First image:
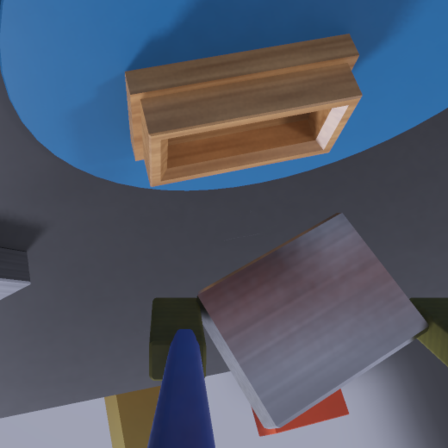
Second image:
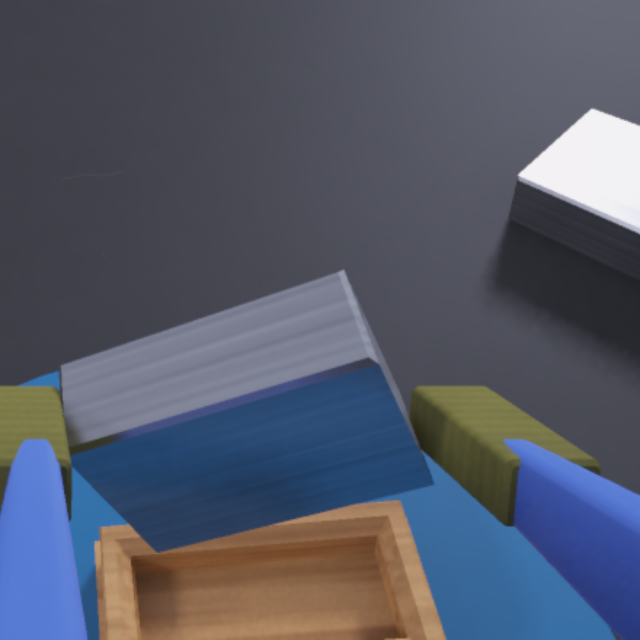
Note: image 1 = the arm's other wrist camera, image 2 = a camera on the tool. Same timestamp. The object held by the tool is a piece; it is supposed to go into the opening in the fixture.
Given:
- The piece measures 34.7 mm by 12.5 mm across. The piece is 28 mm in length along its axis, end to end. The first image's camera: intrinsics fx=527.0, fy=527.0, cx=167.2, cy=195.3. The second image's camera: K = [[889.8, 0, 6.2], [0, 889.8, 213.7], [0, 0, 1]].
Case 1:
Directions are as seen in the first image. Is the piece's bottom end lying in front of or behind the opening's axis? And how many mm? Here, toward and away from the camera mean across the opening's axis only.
2.1 mm behind

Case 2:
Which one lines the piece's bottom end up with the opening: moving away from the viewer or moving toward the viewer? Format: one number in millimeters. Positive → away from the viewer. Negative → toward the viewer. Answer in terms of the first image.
-2.1

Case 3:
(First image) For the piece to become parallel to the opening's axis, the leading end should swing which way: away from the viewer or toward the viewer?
away

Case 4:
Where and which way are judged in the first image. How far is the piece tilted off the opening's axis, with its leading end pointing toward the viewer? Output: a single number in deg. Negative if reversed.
5

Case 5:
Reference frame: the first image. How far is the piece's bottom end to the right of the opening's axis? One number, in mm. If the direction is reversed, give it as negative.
-4.5

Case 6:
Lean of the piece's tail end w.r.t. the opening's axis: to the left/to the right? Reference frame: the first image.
right

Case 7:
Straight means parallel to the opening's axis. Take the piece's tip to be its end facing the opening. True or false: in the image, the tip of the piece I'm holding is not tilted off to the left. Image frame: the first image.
False

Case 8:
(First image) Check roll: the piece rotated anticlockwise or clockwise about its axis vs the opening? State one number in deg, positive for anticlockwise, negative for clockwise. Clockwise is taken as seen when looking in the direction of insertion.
1
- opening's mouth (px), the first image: (249, 145)
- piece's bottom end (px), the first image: (265, 259)
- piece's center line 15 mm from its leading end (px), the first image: (307, 322)
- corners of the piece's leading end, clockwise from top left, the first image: (198, 291), (336, 212), (322, 232), (195, 305)
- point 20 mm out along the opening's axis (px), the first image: (276, 226)
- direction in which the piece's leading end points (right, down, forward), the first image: [-0.50, -0.79, 0.37]
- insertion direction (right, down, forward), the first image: [-0.22, -0.88, 0.41]
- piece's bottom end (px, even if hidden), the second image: (278, 476)
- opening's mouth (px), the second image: (259, 588)
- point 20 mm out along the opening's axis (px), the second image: (255, 524)
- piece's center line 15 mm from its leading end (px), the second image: (238, 419)
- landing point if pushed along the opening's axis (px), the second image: (281, 564)
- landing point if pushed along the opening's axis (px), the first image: (232, 155)

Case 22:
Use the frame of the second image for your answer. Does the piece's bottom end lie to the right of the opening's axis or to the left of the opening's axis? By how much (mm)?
3.2 mm right

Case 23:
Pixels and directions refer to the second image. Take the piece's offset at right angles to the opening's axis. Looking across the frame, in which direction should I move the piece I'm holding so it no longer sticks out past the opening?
To the left.
